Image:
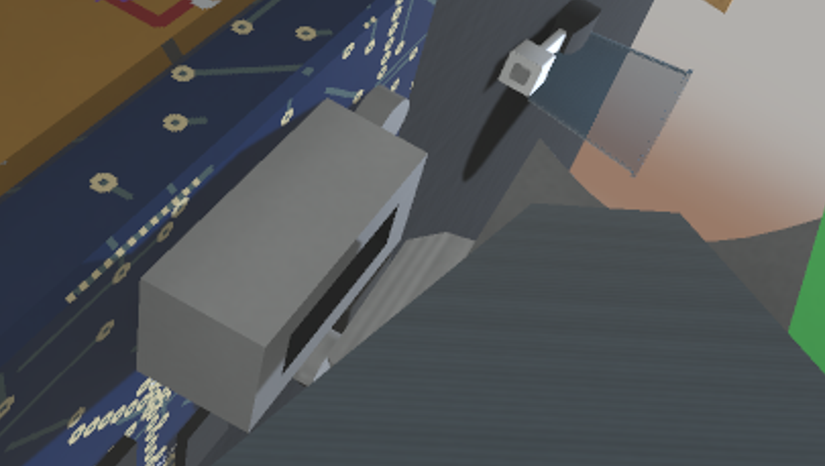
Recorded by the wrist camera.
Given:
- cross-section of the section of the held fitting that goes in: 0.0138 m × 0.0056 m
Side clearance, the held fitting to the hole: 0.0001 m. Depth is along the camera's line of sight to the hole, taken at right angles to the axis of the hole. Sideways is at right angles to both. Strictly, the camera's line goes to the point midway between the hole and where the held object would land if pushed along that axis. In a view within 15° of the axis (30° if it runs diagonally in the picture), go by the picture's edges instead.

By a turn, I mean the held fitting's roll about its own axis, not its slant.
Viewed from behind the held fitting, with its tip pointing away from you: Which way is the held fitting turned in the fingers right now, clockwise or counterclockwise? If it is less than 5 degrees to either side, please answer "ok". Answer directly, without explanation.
counterclockwise

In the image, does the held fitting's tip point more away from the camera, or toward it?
away

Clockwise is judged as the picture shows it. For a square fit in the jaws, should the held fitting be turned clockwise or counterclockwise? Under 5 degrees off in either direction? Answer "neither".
clockwise

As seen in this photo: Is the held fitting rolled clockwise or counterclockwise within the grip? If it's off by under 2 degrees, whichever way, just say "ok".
counterclockwise
